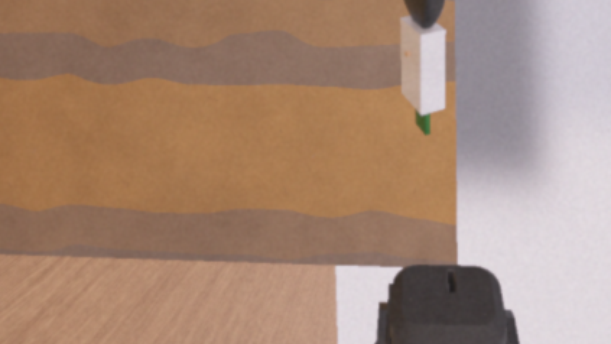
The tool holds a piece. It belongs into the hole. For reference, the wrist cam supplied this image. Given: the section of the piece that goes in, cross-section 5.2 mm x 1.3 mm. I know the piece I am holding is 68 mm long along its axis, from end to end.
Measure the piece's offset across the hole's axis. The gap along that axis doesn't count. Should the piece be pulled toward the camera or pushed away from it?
pulled
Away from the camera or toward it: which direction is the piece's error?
Away from the camera.
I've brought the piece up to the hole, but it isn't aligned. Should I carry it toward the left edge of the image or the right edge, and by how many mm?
The right edge, 6.5 mm
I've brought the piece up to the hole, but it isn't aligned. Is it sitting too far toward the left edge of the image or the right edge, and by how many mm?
The left edge, 6.5 mm
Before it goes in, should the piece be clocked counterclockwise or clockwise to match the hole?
clockwise
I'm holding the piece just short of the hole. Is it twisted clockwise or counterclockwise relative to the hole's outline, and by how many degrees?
Counterclockwise, 26 degrees.
